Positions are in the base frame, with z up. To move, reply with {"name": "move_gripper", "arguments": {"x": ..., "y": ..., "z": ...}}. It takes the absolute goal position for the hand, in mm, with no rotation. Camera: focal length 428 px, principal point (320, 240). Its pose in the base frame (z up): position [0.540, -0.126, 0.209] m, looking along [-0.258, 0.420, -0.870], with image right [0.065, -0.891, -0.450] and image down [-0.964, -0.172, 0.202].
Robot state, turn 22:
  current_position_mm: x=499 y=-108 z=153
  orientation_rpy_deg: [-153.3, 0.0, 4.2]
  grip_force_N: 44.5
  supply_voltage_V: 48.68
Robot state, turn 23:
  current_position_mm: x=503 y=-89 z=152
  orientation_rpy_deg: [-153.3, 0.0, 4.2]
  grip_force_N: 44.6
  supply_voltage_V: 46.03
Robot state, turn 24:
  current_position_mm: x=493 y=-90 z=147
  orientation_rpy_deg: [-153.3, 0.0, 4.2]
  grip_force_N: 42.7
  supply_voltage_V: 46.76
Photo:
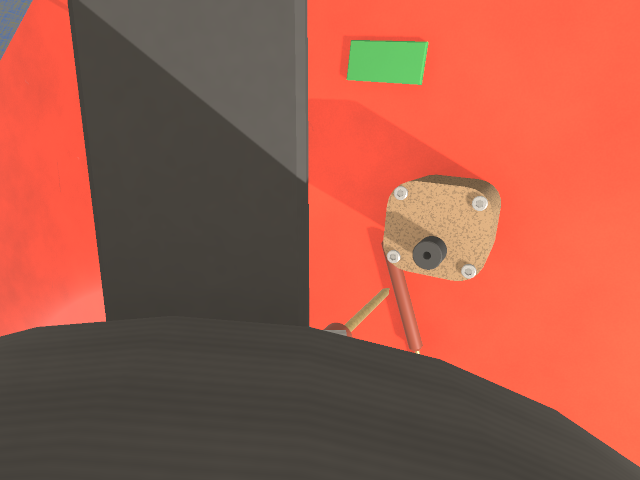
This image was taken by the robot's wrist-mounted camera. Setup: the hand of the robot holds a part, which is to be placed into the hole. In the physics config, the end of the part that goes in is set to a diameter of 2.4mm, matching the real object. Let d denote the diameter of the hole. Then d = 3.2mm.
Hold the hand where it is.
{"name": "move_gripper", "arguments": {"x": 493, "y": -90, "z": 147}}
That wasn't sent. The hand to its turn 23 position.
{"name": "move_gripper", "arguments": {"x": 503, "y": -89, "z": 152}}
